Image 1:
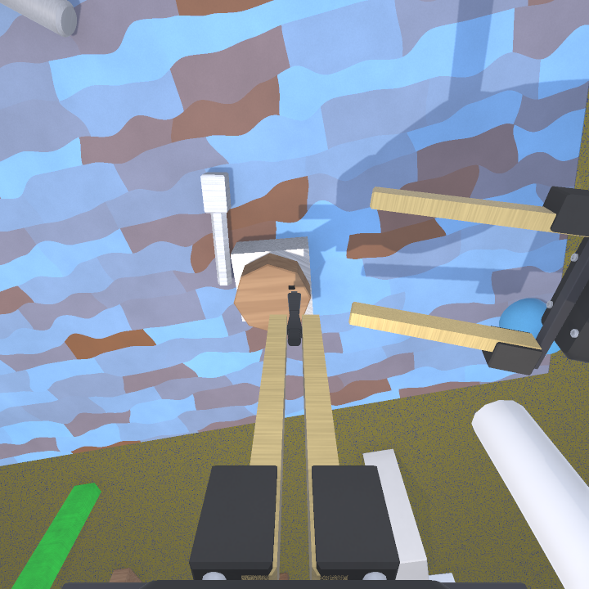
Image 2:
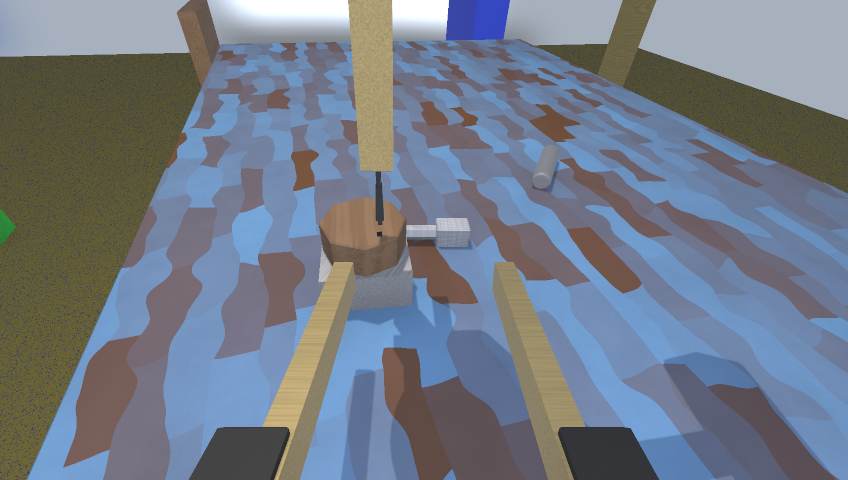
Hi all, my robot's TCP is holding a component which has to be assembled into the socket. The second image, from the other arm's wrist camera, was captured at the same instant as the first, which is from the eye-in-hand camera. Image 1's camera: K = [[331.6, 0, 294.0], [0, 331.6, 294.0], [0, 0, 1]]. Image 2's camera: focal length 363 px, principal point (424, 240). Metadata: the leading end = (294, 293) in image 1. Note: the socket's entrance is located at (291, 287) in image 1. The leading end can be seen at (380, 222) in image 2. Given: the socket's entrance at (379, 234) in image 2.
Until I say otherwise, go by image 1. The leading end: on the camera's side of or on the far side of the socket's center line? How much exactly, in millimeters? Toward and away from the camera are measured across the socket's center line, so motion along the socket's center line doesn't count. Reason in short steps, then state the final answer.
Image 1: leading end at (294, 293), socket at (291, 287)
Image 2: leading end at (380, 222), socket at (379, 234)
Let g be the gap along the axis, d the offset away from image 1's camera, and s the offset to the right in image 1
s ≈ 1.9 mm
In image 1 it looks 3.8 mm out along the axis: 0.43 g + 0.9 d - 0.01 s = 3.8
In image 2 it looks 6.9 mm out along the axis: 0.77 g + 0.04 d - 0.63 s = 6.9
Solving: g = 10.6 mm, d = -0.8 mm
Answer: camera's side, 0.8 mm
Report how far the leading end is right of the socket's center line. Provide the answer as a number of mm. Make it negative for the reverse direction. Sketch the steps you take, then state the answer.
Leading end at (294, 293), socket at (291, 287)
Gap along the axis ≈ 10.6 mm
Pushed straight in, it lands at (294, 286)
Its miss has a component of 2.7 px right
Scale that way ≈ 1.39 px/mm
Offset = 2.7 / 1.39 = 1.9 mm
Answer: 1.9
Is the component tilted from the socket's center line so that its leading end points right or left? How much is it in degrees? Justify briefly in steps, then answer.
Leading end at (294, 293)
50 mm back along its center line: (294, 333)
If it were straight, that would be at (294, 333)
The difference has a component of 0.0 px right
At about 1.79 px/mm, that's 0.0 / 1.79 = 0.0 mm
Its back end leans asin(0.0 / 50) = 0° that way
Answer: 0°
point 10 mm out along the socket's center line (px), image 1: (291, 293)
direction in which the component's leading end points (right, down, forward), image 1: [0.00, -0.45, 0.89]
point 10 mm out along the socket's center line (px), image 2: (379, 221)
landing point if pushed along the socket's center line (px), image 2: (380, 236)
